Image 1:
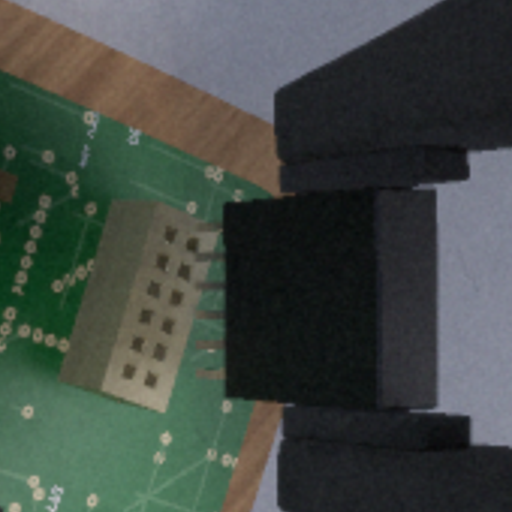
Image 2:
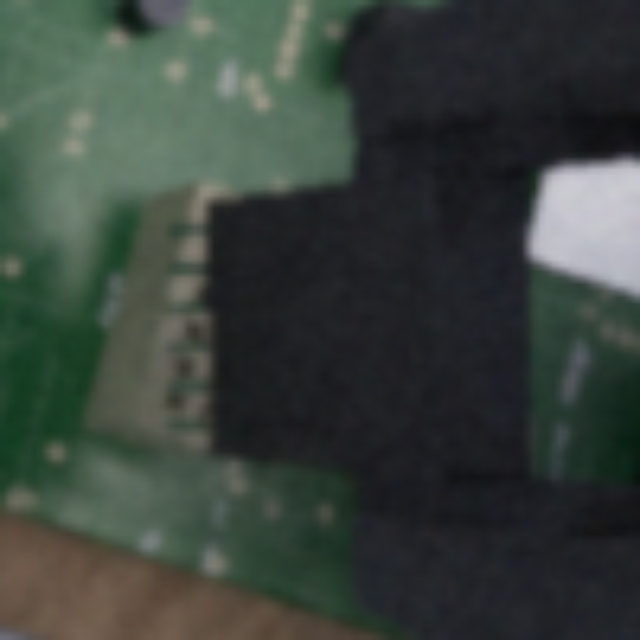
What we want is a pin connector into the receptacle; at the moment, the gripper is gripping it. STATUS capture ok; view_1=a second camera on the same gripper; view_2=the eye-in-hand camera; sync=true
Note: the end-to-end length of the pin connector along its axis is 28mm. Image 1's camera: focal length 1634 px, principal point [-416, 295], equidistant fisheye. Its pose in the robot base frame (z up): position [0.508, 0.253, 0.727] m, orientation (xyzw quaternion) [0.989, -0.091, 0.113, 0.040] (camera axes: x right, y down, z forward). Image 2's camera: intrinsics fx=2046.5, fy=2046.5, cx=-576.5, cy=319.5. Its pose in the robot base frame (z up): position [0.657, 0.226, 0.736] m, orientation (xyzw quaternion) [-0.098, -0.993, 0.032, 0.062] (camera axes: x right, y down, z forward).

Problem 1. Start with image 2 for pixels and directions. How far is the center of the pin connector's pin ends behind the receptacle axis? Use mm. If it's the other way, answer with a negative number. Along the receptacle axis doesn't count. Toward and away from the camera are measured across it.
-3
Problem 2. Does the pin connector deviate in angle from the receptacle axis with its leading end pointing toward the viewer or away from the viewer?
Toward
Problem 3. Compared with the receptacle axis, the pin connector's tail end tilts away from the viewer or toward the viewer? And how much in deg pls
Away, 2.8°
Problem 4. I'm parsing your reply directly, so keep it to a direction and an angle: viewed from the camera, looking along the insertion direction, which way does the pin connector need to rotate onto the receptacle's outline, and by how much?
clockwise 18.6°
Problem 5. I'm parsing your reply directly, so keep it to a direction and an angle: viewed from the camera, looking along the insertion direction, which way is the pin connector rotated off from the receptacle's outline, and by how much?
counterclockwise 18.6°
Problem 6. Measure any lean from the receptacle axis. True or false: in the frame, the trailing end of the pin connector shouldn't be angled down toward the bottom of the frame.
True
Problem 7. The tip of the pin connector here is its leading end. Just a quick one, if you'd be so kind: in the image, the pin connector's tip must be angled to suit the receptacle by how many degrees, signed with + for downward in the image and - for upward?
+4.3°
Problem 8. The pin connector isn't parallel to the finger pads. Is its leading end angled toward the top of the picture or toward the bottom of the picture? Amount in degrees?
0.0°
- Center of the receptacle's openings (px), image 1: [162, 307]
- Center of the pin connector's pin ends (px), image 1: [210, 300]
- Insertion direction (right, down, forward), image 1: [-0.23, -0.06, 0.97]
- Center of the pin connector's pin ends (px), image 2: [189, 327]
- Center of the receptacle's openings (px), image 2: [217, 318]
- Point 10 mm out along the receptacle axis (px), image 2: [296, 306]
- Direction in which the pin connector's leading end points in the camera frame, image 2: [-0.17, 0.01, 0.98]
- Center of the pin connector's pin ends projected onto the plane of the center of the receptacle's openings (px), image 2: [170, 330]
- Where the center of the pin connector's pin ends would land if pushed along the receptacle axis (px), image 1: [193, 298]
